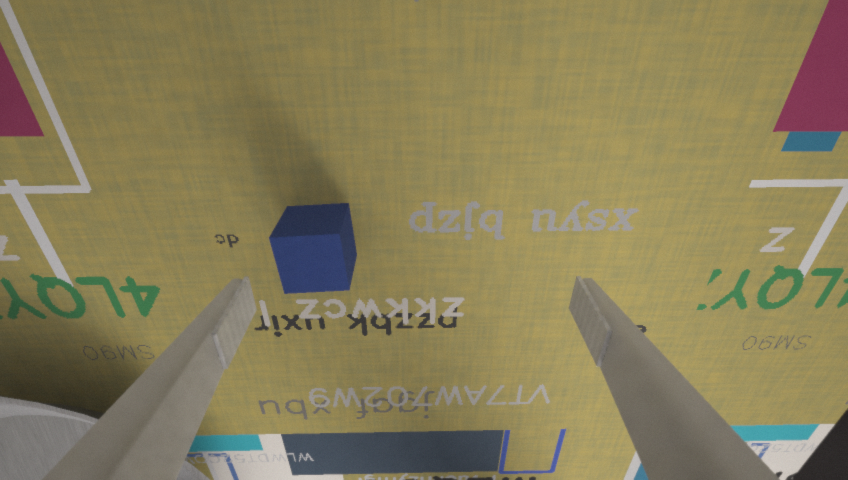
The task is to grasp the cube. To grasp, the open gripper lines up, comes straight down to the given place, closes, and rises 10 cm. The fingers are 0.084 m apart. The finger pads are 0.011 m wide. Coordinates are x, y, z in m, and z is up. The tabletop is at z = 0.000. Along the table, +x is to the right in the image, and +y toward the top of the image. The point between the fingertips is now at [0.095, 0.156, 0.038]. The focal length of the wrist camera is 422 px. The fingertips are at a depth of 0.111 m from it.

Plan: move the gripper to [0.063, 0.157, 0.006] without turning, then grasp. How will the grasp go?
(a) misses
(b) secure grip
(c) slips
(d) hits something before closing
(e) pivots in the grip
b
